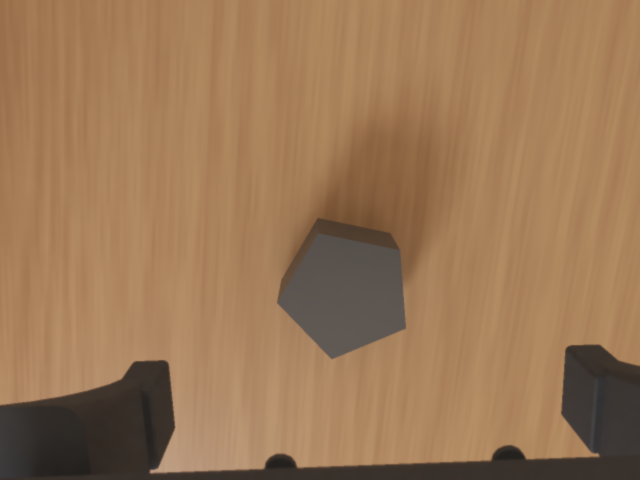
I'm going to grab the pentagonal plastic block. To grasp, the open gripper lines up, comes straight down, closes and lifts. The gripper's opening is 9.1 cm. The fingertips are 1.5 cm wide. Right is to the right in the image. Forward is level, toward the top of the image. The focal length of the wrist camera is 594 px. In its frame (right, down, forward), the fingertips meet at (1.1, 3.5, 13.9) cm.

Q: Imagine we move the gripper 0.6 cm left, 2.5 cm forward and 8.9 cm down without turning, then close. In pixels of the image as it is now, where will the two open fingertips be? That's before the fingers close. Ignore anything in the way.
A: (207, 216) and (453, 207)

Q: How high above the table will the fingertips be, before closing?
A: 1.0 cm

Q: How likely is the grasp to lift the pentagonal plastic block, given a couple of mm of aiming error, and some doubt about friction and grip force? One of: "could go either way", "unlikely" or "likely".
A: could go either way
